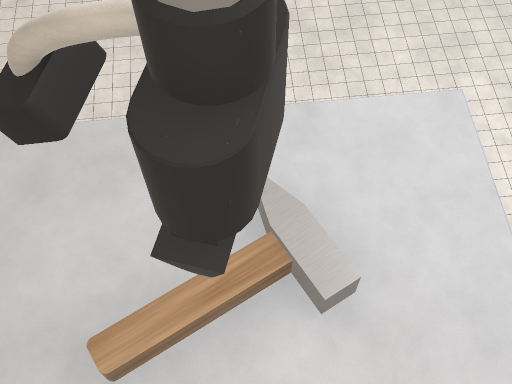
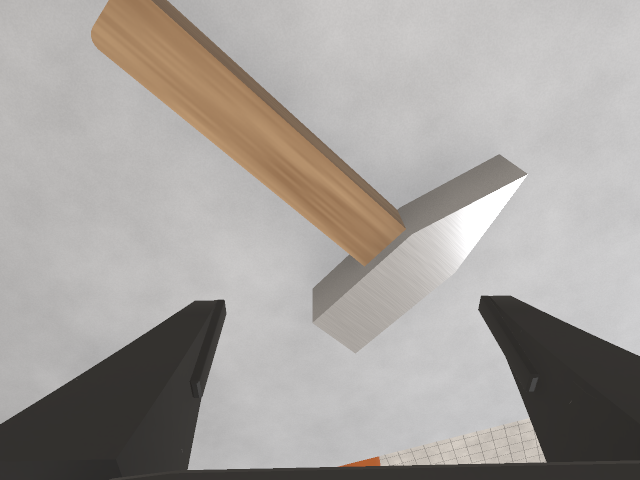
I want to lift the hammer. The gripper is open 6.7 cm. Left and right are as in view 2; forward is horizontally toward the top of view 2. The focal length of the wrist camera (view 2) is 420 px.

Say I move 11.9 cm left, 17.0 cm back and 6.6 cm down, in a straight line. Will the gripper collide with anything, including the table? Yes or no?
No

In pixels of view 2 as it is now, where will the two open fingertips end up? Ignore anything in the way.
(72, 477) and (187, 475)
